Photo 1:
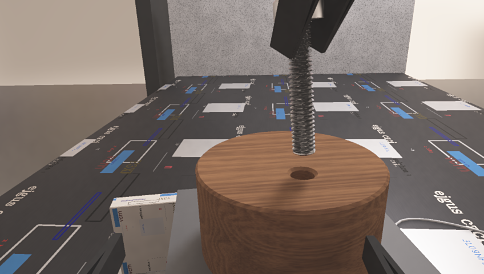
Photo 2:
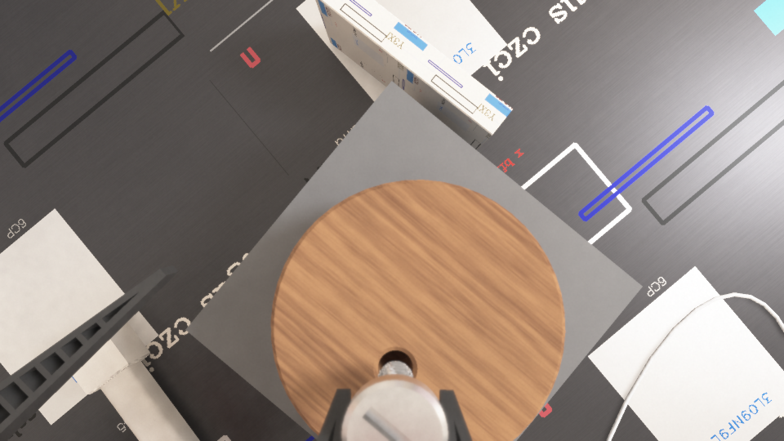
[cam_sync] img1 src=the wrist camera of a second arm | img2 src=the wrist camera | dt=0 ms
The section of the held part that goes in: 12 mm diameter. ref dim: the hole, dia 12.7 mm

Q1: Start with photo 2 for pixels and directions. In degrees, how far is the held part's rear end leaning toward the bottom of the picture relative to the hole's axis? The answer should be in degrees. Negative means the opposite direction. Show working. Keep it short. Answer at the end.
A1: Tip at [395, 378]
50 mm back along its center line: [395, 410]
If it were straight, that would be at [395, 427]
The difference has a component of 16.9 px toward the top of the picture
At about 3.98 px/mm, that's 16.9 / 3.98 = 4.2 mm
Its rear end leans asin(4.2 / 50) = 5° that way, so its tip points toward the bottom of the picture
=> -5
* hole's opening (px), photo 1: [302, 172]
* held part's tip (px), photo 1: [303, 152]
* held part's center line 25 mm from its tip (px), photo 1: [301, 104]
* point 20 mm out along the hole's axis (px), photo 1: [303, 137]
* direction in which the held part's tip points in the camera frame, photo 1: [0.09, 0.95, 0.28]
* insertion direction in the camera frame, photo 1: [0.03, 0.94, 0.34]
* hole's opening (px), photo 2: [395, 368]
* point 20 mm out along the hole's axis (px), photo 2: [395, 383]
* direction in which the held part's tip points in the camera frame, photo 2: [0.01, 0.11, 0.99]
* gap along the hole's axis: 11.9 mm
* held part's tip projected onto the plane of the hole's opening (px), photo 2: [395, 369]
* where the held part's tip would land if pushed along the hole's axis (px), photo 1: [303, 173]
